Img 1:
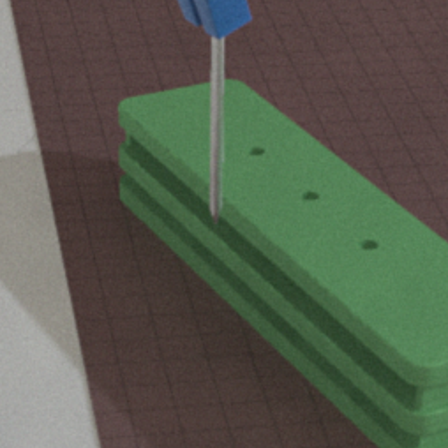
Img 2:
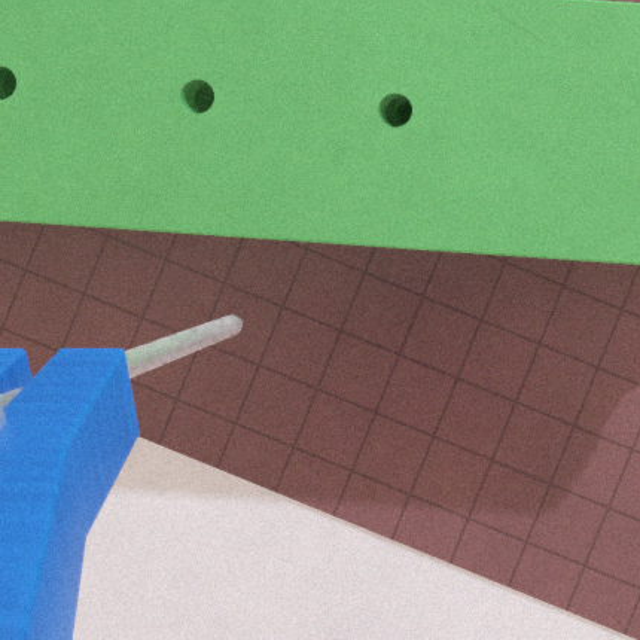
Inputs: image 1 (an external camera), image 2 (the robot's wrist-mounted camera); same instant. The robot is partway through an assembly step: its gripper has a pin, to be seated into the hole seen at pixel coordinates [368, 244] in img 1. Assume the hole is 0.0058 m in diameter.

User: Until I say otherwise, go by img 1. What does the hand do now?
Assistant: Shift the pin 42.7 mm right. Then slide it straight in.
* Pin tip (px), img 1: (215, 223)
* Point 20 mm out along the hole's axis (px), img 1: (372, 180)
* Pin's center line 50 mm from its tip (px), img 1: (217, 55)
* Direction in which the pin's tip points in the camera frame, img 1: [-0.03, 0.85, 0.53]
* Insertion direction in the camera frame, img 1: [-0.03, 0.85, 0.53]
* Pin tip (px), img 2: (241, 321)
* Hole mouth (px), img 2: (395, 110)
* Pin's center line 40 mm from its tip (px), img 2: (134, 361)
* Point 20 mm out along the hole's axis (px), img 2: (369, 100)
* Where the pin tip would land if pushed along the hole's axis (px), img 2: (251, 317)
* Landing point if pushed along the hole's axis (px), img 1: (215, 238)

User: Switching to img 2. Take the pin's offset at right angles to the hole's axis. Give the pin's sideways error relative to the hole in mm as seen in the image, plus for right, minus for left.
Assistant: -24.4 mm

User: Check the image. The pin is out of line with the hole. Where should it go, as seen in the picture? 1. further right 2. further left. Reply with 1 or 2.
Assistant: 1
